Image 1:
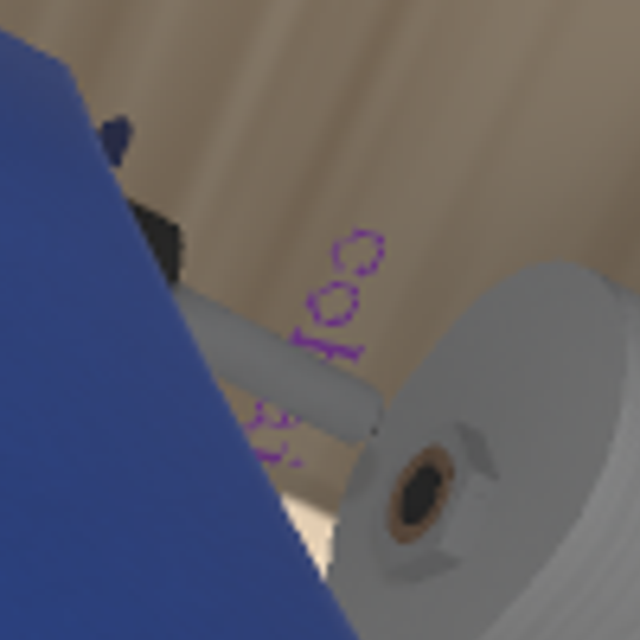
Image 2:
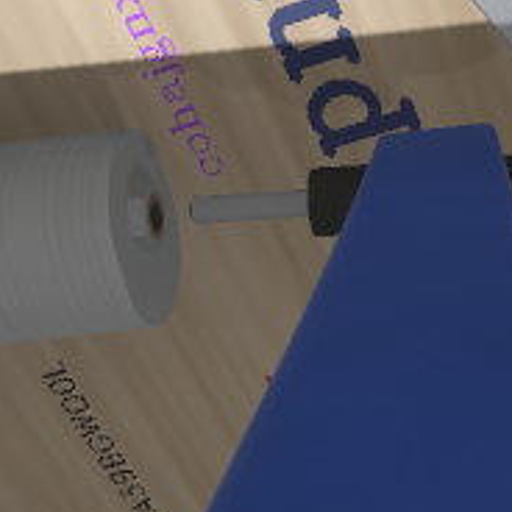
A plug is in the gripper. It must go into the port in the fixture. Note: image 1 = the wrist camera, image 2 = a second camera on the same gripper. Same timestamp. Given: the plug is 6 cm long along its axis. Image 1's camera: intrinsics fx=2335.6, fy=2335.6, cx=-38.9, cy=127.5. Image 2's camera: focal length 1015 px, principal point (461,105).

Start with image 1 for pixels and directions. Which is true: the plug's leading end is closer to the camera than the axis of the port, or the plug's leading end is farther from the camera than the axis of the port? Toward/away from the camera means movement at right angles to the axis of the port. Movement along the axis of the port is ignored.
farther

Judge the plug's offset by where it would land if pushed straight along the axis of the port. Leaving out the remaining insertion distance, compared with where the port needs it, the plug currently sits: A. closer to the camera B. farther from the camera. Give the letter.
B

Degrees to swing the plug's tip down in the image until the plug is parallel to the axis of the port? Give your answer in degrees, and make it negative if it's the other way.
-2

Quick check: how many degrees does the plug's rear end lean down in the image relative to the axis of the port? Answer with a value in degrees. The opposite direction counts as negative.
-2
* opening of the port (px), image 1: (420,494)
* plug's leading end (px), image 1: (369,420)
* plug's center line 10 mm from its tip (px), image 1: (241,352)
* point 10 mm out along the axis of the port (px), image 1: (287,431)
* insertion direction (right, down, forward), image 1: [0.86, 0.43, 0.28]
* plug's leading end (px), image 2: (192,210)
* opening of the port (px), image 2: (155,215)
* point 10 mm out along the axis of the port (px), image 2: (224,208)
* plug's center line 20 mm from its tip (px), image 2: (327,201)
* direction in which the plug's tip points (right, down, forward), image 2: [-1.00, 0.07, 0.04]
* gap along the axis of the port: 4.3 mm
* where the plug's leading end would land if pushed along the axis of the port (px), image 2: (163,213)
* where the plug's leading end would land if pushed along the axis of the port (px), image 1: (424,446)

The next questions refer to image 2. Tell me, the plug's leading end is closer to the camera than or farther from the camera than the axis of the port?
farther

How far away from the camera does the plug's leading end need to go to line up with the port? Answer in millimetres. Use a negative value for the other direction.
-3.4
